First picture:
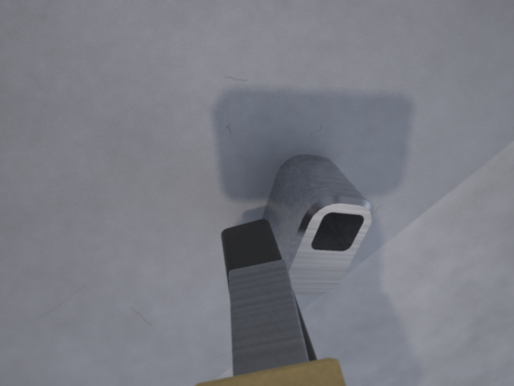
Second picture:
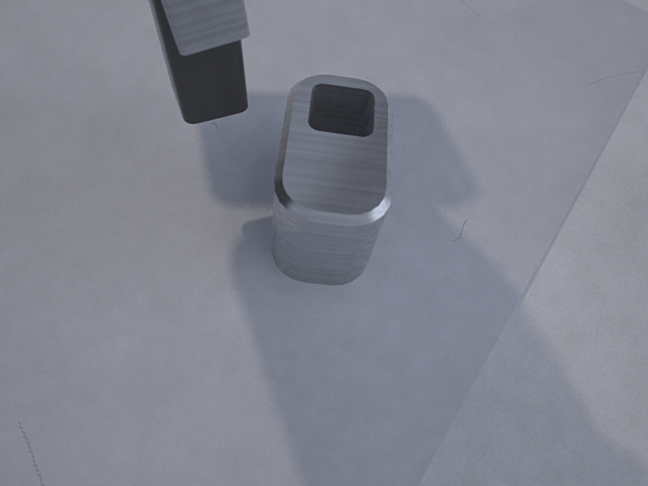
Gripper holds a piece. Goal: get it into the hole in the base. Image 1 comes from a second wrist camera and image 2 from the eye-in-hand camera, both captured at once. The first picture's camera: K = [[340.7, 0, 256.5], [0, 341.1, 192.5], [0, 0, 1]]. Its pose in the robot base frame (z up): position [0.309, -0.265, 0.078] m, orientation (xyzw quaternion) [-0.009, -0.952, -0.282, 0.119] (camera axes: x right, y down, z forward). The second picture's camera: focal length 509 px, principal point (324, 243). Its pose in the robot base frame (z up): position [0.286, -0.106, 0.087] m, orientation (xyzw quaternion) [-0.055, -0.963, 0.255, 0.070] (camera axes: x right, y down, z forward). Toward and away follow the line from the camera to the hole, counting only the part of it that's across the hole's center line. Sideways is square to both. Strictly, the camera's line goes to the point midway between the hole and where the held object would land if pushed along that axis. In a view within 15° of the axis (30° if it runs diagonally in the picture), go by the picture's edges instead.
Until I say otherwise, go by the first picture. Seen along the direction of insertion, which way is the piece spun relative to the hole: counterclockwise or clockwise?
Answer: It's spun counterclockwise.
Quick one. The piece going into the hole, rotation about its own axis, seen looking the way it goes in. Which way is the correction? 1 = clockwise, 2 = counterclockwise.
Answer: 1
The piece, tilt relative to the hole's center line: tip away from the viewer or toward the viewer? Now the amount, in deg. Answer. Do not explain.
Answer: Away, 2.2°
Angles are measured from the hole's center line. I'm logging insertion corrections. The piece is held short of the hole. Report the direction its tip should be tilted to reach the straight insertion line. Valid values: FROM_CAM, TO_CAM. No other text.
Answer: TO_CAM
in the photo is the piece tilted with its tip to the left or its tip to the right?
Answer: right
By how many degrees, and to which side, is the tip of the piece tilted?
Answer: 2.5° to the right
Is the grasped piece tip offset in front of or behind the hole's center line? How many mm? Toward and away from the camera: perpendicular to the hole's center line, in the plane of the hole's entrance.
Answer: In front, 16.4 mm
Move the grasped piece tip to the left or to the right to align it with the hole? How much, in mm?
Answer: Right, 26.7 mm
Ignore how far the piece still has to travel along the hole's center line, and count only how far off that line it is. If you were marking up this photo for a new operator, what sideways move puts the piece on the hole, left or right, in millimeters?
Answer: Right, 26.7 mm
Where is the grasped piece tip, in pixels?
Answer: (249, 242)
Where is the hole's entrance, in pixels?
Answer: (337, 232)
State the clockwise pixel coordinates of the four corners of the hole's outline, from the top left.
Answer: (325, 211), (366, 215), (348, 251), (308, 249)
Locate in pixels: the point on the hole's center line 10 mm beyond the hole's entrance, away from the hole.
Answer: (351, 252)
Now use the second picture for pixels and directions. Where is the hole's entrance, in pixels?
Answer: (342, 109)
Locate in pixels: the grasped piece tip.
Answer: (209, 95)
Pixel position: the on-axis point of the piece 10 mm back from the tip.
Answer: (203, 60)
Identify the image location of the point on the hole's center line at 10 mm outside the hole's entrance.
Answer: (348, 77)
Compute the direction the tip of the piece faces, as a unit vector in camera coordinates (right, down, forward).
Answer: [-0.05, 0.51, 0.86]
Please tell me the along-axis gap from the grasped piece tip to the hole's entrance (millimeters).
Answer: 2.8 mm
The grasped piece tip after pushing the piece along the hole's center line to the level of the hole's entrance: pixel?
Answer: (210, 104)
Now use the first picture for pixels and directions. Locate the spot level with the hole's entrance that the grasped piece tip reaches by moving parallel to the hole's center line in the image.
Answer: (247, 236)
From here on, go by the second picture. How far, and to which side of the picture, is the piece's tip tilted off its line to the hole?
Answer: 3.3° to the right
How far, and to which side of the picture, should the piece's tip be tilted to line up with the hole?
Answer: 3.3° to the left
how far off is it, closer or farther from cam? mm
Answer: closer, 1.2 mm
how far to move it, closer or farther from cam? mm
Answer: farther, 1.2 mm
